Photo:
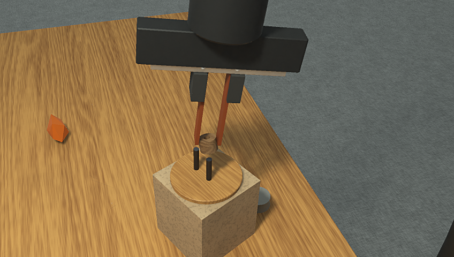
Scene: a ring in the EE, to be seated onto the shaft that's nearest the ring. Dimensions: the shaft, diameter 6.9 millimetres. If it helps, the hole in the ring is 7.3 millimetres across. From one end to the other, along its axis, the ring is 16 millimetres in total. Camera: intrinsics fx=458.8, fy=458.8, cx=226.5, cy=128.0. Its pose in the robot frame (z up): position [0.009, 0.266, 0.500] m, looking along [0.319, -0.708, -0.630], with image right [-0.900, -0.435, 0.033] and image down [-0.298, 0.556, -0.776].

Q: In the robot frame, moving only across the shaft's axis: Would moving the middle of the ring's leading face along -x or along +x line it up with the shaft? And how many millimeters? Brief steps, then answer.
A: Move right ≈ 0.0 mm, along [-0.89, -0.46, 0.00]
Move farther from the camera ≈ -2.7 mm, along [0.46, -0.89, 0.00]
x: 0.0 × -0.89 + -2.7 × 0.46 = -1.2 mm
Final answer: -x, 1.2 mm

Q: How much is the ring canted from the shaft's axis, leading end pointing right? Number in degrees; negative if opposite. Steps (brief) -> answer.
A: Leading end at x=209, y=149
10 mm back along its center line: x=207, y=142
If it were straight, that would be at x=209, y=143
The difference has a component of 1.6 px left
At about 0.89 px/mm, that's 1.6 / 0.89 = 1.8 mm
Its back end leans asin(1.8 / 10) = 10° that way, so its leading end points right
Final answer: 10

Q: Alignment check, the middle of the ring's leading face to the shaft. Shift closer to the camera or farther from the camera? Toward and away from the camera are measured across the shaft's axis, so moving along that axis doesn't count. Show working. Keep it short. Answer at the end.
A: Leading end at x=209, y=149, shaft at x=209, y=159
Gap along the axis ≈ 12.3 mm
Pushed straight on, it lands at x=209, y=157
Its miss has a component of 1.6 px farther from the camera
Scale that way ≈ 0.59 px/mm
Offset = 1.6 / 0.59 = 2.7 mm
Final answer: closer

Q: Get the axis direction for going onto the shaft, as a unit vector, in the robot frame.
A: [0.00, 0.00, -1.00]

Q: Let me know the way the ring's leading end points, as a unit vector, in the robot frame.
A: [-0.24, 0.08, -0.97]

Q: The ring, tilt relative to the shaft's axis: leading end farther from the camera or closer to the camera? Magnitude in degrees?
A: closer, 10 degrees

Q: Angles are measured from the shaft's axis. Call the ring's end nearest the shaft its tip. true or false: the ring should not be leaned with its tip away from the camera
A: false

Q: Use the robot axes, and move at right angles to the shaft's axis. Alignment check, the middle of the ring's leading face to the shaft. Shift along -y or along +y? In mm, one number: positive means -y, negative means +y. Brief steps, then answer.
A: Move right ≈ 0.0 mm, along [-0.89, -0.46, 0.00]
Move farther from the camera ≈ -2.7 mm, along [0.46, -0.89, 0.00]
y: 0.0 × -0.46 + -2.7 × -0.89 = 2.4 mm
Final answer: -2.4
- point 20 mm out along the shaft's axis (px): x=209, y=146
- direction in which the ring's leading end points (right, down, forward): [0.15, 0.86, 0.48]
